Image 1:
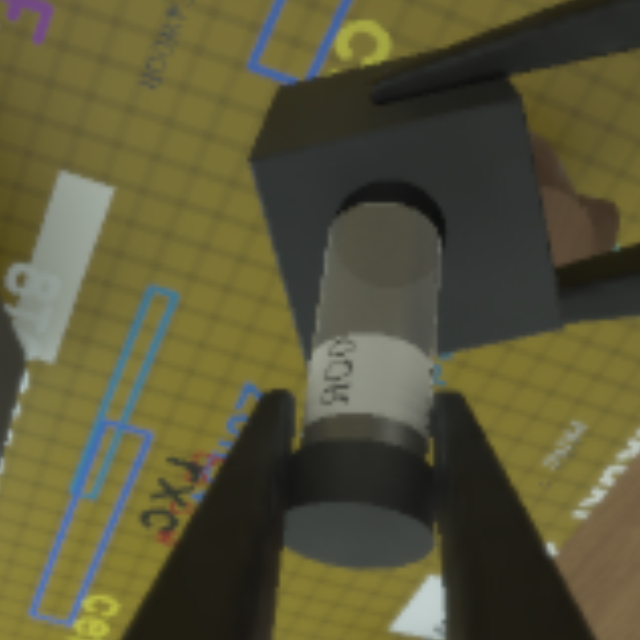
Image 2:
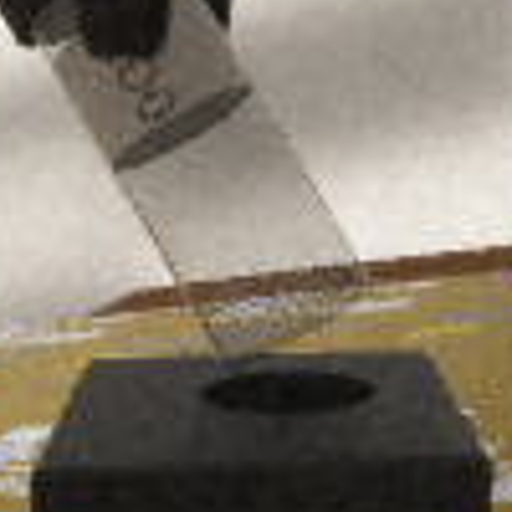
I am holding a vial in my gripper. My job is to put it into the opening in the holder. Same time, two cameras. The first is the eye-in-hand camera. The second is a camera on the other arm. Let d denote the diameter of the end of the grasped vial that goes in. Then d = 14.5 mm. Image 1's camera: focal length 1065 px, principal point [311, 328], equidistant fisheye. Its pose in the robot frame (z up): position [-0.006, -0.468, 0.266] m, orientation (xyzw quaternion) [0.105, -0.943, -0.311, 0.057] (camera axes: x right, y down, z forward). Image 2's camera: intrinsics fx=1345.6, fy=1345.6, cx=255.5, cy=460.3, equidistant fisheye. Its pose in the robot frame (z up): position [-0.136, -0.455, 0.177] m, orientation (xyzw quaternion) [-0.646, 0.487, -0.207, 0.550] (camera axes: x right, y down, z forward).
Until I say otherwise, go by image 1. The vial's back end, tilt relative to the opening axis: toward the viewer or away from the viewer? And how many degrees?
away, 31°

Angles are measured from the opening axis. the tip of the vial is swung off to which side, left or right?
right

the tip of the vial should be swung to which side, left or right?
left

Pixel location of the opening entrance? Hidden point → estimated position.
[389, 234]

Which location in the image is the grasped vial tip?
[385, 235]

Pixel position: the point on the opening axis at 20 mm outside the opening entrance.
[392, 289]

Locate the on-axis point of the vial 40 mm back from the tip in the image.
[356, 516]

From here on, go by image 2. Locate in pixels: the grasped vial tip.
[304, 334]

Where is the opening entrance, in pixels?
[286, 391]

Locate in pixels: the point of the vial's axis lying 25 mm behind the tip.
[159, 88]

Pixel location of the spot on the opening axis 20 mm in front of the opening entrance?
[280, 160]

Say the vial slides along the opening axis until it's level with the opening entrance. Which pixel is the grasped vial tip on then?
[305, 389]

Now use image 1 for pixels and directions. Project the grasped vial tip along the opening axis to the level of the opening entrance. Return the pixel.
[384, 223]

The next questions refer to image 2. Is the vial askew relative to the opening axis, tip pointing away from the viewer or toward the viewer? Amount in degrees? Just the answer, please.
toward, 12°

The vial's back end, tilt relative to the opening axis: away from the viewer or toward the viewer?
away
